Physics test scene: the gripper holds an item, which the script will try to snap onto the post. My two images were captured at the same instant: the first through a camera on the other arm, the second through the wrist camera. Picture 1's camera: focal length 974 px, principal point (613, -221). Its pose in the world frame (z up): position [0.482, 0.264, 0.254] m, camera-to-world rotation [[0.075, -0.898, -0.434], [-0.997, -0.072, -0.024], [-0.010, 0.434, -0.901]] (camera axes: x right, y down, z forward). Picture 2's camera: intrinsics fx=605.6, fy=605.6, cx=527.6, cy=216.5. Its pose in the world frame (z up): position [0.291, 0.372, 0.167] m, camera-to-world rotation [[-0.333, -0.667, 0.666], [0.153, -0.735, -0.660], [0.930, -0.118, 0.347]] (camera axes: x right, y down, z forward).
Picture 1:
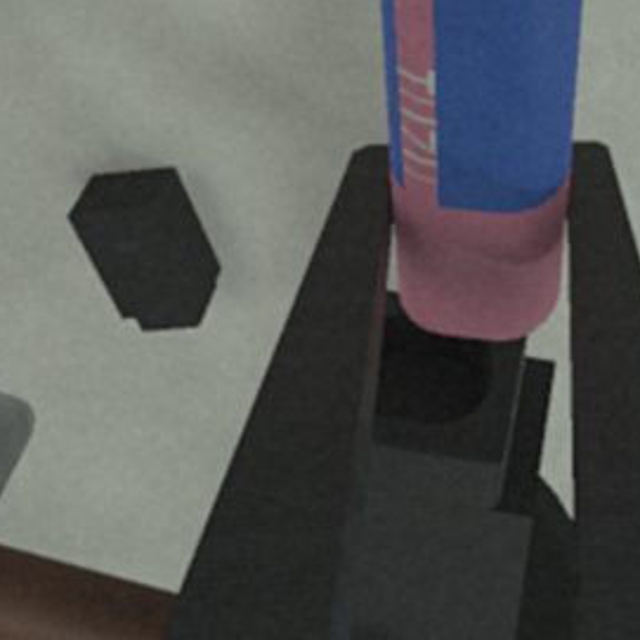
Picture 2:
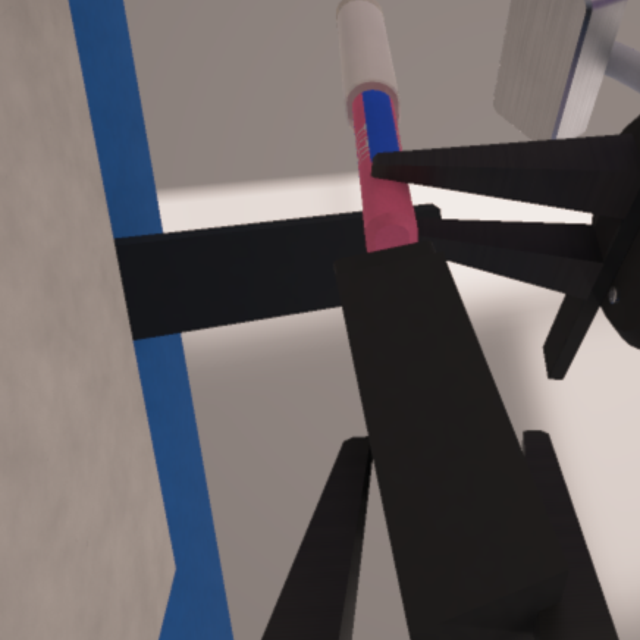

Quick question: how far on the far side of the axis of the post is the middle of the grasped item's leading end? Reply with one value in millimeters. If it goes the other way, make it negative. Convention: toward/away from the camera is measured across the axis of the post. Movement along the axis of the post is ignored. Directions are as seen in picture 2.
-7.5
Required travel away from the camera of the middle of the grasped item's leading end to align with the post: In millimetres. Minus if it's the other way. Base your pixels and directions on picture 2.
7.5
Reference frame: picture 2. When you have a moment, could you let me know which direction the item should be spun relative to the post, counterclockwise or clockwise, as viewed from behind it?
Clockwise
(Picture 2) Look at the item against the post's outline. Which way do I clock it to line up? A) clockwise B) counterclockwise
A
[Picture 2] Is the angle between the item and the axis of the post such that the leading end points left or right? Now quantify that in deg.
Left, 6 degrees
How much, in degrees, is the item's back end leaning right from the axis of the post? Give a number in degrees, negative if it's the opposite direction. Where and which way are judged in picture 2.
6
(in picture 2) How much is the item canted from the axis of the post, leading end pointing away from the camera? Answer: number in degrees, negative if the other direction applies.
2
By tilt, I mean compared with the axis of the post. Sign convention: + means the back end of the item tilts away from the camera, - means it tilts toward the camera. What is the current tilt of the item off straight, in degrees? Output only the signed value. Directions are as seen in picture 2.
-2
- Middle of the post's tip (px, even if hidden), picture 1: (480, 291)
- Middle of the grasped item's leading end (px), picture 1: (419, 366)
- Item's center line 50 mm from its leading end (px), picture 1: (403, 605)
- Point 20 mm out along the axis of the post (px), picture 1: (479, 396)
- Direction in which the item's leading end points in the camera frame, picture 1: [0.13, -0.90, -0.41]
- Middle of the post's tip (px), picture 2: (392, 244)
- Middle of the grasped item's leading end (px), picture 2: (389, 290)
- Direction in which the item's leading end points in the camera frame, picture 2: [-0.36, -0.63, 0.69]
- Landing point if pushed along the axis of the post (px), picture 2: (380, 222)
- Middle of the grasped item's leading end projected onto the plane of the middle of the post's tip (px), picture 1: (414, 262)
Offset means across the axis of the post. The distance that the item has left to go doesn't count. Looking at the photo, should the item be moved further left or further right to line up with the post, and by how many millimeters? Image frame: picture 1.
Further right, 6.7 mm
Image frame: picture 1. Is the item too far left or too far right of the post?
left
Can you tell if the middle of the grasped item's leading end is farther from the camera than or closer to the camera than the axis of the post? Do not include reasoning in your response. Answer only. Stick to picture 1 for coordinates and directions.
Farther
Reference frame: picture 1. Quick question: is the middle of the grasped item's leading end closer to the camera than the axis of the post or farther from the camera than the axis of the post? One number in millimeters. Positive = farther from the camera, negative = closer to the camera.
4.0
